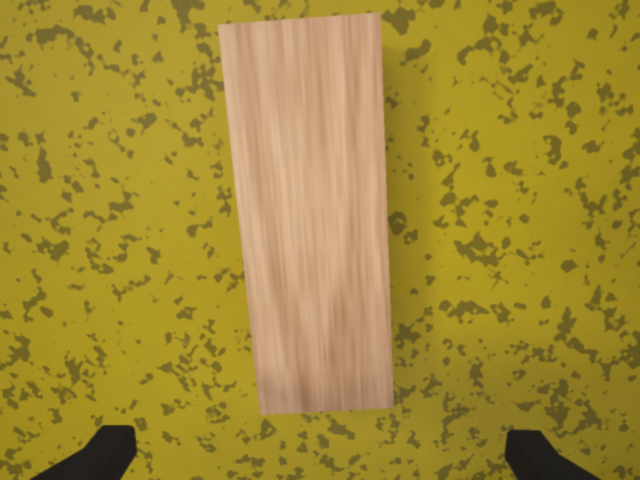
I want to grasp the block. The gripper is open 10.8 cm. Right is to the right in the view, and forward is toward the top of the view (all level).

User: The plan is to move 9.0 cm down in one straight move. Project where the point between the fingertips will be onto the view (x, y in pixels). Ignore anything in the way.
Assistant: (321, 320)

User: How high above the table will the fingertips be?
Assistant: -0.6 cm

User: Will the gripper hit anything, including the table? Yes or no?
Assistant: Yes

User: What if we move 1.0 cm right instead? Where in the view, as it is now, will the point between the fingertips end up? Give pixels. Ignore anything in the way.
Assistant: (353, 442)
